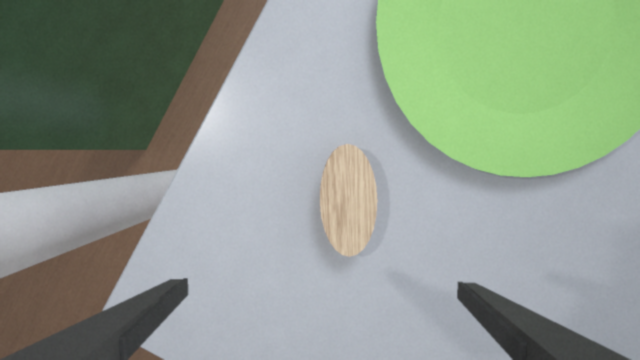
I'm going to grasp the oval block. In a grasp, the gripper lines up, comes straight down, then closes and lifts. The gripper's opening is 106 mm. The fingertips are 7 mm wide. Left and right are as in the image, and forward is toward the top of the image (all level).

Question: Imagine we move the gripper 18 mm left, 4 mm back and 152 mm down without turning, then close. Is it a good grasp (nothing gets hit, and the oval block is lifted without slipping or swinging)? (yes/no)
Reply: no
